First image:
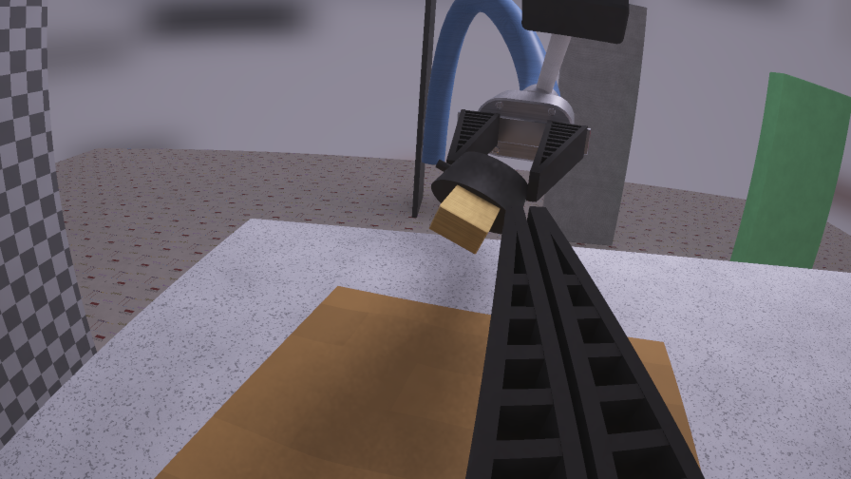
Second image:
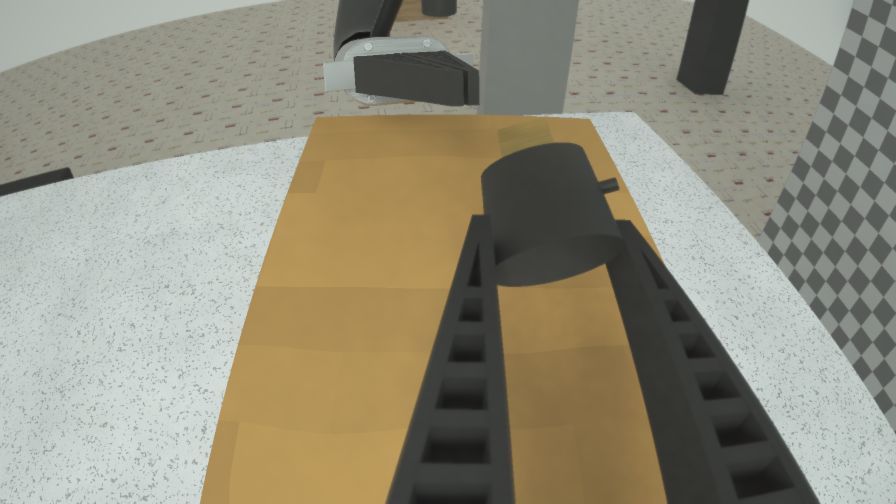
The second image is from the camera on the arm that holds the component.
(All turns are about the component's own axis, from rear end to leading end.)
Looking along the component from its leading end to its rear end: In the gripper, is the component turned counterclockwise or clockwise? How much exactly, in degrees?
21 degrees clockwise
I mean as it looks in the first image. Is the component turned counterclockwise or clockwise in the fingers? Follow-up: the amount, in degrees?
21 degrees clockwise
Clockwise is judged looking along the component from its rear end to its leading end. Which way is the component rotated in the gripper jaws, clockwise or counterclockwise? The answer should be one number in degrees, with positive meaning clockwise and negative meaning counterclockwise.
-21
